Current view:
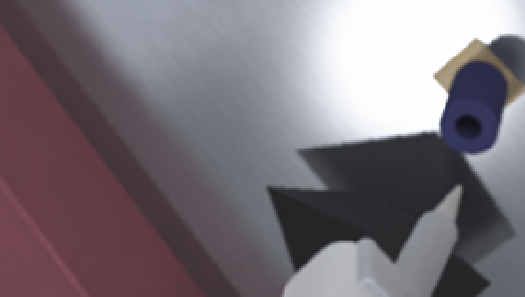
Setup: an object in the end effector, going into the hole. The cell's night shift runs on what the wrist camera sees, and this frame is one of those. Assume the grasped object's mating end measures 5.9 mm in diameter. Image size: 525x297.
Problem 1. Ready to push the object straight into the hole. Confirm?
No. Tilt the object's rear end 6 deg right and 2 deg farther from the camera, pivoting on its tip. Move the object 1.7 mm left and 1.1 mm closer to the camera. Then push it straight in.
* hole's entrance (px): [468, 127]
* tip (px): [458, 187]
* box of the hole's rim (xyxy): [454, 114, 482, 139]
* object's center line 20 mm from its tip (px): [434, 235]
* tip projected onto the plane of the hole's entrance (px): [473, 132]
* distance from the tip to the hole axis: 2.0 mm
